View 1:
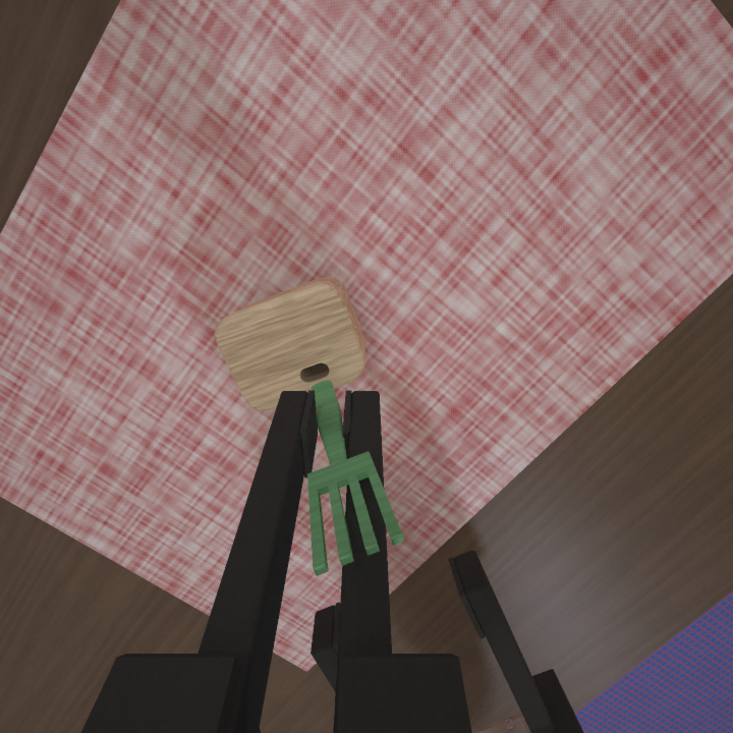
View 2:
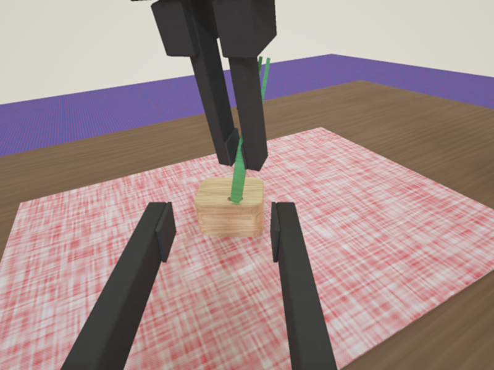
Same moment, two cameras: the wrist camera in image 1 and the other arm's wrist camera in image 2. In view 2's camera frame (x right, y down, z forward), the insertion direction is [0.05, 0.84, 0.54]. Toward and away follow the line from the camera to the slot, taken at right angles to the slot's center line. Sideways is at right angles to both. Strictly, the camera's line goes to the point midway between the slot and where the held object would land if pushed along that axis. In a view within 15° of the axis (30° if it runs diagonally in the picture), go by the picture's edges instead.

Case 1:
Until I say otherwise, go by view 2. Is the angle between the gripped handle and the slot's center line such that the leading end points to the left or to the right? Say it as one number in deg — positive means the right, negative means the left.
-11
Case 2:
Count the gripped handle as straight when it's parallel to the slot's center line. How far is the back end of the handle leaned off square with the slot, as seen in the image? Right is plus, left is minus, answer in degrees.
11°
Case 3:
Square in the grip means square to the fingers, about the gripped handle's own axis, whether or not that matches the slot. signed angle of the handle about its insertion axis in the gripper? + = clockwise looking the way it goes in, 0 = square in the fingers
-18°
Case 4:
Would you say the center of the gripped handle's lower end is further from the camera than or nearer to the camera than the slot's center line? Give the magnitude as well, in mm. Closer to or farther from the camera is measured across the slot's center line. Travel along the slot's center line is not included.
6.4 mm nearer
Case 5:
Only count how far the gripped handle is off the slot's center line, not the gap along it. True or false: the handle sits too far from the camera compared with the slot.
False
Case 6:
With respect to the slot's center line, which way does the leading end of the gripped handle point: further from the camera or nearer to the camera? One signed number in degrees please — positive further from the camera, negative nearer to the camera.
1
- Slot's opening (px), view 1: (314, 372)
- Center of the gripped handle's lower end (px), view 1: (321, 384)
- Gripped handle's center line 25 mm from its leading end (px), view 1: (324, 400)
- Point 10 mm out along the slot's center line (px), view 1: (311, 379)
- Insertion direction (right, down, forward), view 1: [0.00, -0.30, 0.95]
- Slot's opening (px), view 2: (235, 198)
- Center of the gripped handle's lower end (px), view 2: (235, 202)
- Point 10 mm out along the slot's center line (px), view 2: (234, 189)
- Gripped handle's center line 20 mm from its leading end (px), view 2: (238, 183)
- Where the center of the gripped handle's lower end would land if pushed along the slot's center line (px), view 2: (235, 202)
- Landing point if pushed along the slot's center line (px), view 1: (321, 383)
